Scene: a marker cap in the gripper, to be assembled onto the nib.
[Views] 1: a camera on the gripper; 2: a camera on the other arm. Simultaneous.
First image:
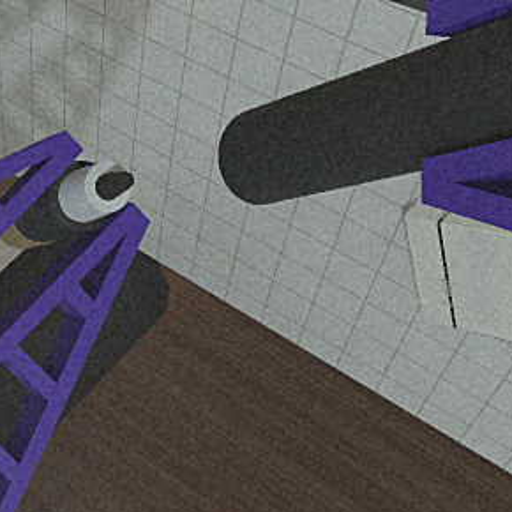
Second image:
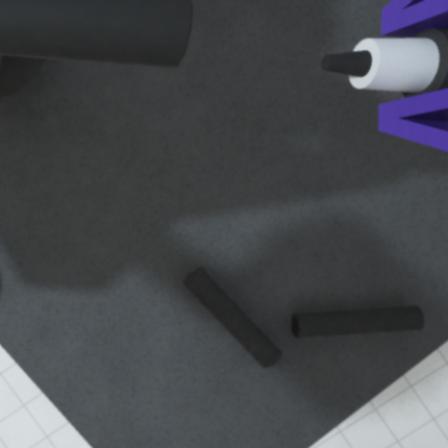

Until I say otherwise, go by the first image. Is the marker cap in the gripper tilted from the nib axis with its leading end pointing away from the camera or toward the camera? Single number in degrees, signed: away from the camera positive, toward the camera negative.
-6
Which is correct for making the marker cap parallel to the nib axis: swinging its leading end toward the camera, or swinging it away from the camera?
away
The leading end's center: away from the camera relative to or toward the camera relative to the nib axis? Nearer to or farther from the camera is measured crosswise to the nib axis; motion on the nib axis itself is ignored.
away
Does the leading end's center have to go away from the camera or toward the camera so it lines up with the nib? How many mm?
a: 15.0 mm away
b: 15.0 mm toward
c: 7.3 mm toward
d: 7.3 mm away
c
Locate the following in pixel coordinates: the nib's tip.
(126, 180)
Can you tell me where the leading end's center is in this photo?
(257, 157)
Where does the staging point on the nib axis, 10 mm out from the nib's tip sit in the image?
(157, 169)
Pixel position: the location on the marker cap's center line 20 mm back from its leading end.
(375, 123)
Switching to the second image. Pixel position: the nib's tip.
(325, 62)
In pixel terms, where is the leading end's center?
(181, 30)
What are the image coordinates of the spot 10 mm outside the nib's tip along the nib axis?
(265, 60)
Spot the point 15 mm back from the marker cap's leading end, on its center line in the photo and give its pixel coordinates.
(88, 22)
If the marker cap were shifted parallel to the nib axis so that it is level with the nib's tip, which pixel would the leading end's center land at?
(308, 35)
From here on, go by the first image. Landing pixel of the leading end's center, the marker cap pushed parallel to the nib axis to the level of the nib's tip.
(176, 183)
